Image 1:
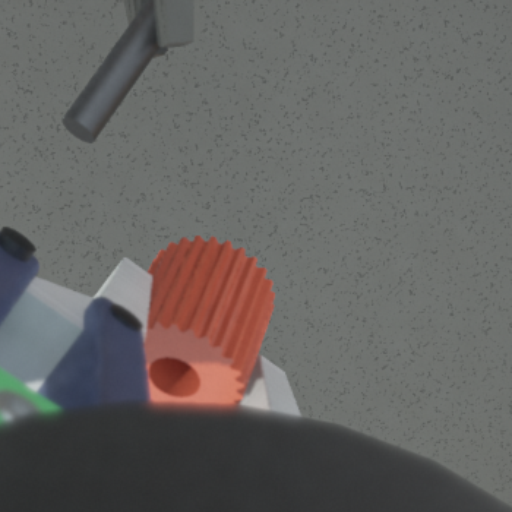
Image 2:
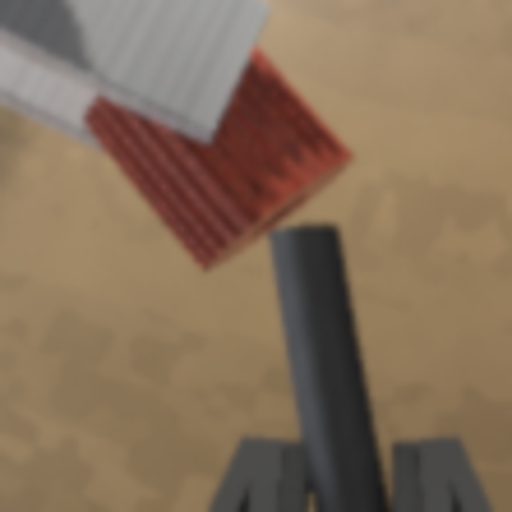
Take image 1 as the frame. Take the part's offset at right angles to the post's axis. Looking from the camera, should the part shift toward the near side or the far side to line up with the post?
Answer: Near side

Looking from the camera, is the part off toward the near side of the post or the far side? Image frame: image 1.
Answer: Far side

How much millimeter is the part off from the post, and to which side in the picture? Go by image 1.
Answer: 31.5 mm to the right

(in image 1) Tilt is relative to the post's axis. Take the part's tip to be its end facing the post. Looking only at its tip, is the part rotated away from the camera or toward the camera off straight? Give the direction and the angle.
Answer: Away from the camera, 31°

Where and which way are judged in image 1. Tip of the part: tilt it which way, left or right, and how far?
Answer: 4° to the right
